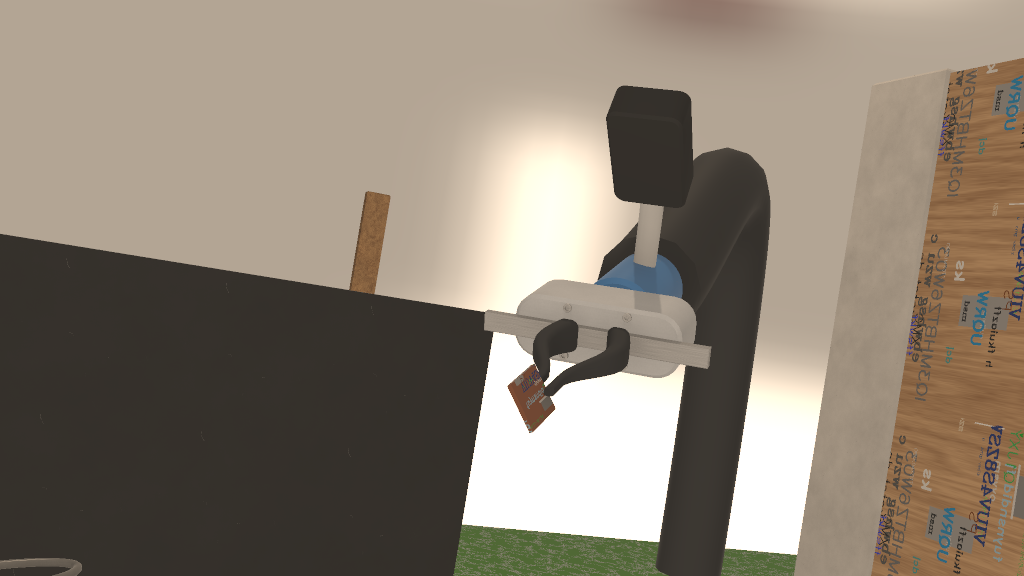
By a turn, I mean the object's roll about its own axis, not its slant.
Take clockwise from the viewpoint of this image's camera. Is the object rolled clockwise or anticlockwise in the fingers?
Anticlockwise
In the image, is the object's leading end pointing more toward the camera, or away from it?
Toward
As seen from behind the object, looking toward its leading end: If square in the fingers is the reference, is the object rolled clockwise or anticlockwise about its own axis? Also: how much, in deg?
31° clockwise
